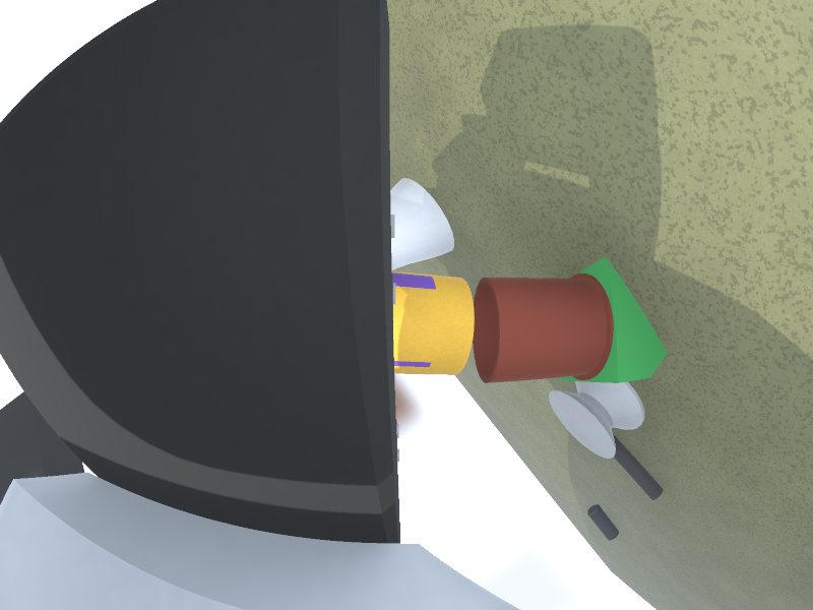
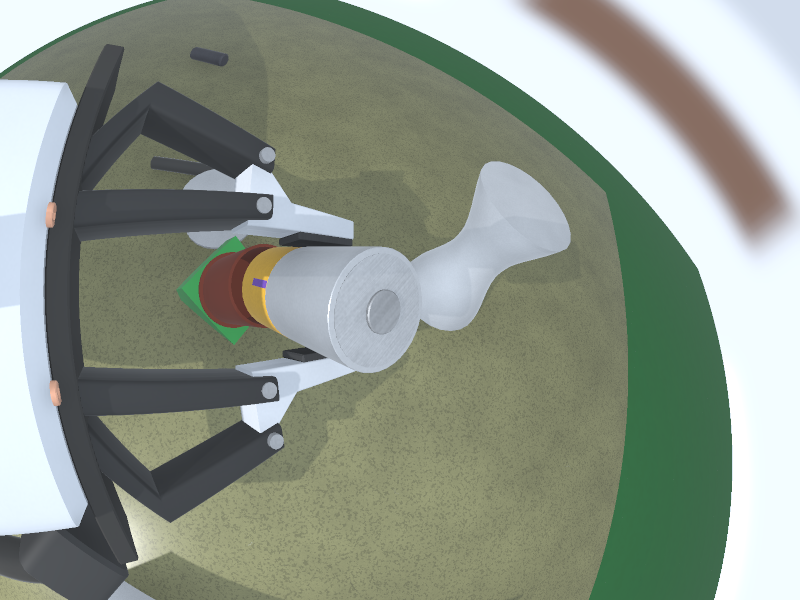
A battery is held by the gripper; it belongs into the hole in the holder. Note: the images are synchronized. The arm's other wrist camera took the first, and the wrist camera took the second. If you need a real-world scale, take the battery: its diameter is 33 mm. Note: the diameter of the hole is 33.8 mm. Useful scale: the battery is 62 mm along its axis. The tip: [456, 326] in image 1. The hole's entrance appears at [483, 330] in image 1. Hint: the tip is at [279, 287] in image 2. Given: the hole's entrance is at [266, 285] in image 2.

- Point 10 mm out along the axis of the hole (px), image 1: [455, 330]
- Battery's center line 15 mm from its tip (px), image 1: [413, 323]
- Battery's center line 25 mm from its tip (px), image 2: [309, 294]
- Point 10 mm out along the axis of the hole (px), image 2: [278, 284]
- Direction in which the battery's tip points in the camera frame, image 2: [-0.73, -0.13, 0.67]
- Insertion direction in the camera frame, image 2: [-0.79, 0.02, 0.61]
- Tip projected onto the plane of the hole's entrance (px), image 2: [268, 288]
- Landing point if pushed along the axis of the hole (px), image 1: [483, 325]
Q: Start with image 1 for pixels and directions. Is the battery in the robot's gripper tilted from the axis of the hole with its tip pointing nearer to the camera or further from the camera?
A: Further
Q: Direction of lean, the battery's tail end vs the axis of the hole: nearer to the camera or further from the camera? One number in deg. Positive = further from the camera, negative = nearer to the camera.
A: -9
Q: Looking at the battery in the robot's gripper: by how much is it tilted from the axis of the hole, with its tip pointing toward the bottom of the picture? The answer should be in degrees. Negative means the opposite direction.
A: 4
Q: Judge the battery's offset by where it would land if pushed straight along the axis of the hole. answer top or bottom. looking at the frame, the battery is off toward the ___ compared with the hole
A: top
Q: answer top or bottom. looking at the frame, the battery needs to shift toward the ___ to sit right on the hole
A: bottom
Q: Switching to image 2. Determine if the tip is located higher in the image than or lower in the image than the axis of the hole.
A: Lower
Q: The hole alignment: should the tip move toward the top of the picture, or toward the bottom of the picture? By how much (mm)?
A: 1.4 mm up
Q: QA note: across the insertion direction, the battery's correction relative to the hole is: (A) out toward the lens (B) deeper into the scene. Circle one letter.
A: A
